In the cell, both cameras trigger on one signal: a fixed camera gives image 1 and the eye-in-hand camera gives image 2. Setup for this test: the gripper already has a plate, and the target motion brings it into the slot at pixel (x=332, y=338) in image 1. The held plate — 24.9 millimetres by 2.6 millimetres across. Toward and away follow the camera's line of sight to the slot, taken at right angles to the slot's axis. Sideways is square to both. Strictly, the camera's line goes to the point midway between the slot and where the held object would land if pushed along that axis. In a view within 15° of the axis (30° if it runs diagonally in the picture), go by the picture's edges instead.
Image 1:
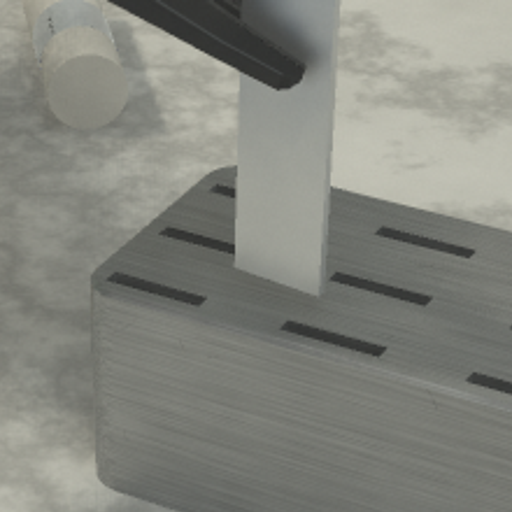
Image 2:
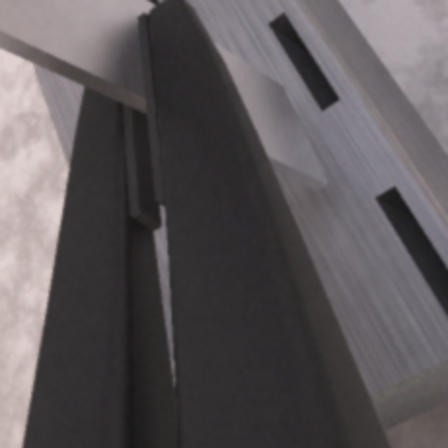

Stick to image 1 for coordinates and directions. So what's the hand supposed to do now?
Roll the plate 5° anticlockwise, as seen from its back end. Shift the plate 14 mm to the right and 15 mm toward the viewer. Then push it straight in.
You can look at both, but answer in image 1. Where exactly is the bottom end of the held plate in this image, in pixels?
(278, 280)
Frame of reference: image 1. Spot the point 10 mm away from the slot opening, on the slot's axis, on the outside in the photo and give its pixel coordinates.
(334, 303)
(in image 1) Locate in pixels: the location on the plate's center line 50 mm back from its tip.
(286, 96)
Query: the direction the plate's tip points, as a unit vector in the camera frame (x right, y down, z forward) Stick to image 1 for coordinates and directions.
[0.00, 0.79, 0.61]
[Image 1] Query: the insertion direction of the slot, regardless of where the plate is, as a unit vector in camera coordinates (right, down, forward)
[0.01, 0.80, 0.60]
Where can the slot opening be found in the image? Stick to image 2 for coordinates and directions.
(302, 59)
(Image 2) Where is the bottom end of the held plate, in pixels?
(300, 136)
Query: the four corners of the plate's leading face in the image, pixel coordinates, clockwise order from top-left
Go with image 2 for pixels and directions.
(274, 92), (284, 86), (329, 185), (318, 190)
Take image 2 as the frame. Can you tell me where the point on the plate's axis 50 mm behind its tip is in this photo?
(174, 67)
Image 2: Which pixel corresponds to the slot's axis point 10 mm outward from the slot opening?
(283, 46)
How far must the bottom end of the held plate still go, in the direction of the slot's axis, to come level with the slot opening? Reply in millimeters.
7 mm
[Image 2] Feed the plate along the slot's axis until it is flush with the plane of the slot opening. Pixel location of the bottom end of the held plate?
(313, 143)
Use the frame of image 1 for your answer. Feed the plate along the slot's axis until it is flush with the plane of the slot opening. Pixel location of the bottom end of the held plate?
(278, 305)
